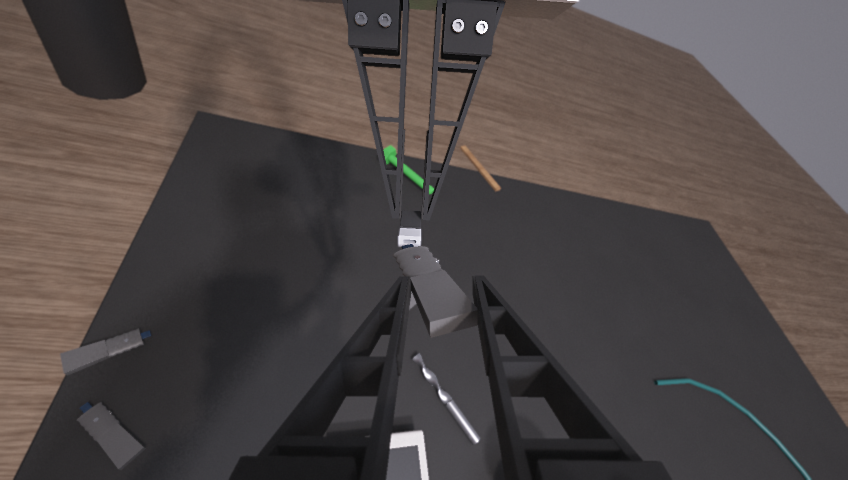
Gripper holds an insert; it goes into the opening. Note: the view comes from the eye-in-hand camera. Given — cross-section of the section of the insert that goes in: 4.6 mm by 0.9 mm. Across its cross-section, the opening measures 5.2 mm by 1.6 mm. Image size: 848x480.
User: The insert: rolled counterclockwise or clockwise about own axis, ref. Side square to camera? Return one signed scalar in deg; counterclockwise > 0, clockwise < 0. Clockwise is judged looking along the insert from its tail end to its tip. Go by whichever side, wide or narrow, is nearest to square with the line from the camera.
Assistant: -24
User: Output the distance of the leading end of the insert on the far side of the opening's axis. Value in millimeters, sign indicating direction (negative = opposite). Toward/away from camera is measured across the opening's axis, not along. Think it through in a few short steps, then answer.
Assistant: Tip at [407, 245], opening at [409, 241]
Gap along the axis ≈ 2.6 mm
Pushed straight in, it lands at [407, 242]
Its miss has a component of 1.0 px farther from the camera
Scale that way ≈ 2.3 px/mm
Offset = 1.0 / 2.3 = 0.4 mm
Final answer: 0.4
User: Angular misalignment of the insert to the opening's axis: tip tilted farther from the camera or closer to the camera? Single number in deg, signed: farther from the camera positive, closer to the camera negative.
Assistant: 3
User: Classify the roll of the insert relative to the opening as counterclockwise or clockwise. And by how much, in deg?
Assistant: 5 degrees counterclockwise
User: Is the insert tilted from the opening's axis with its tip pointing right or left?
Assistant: left
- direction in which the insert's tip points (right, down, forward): [-0.31, -0.43, 0.85]
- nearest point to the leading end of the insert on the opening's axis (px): [409, 244]
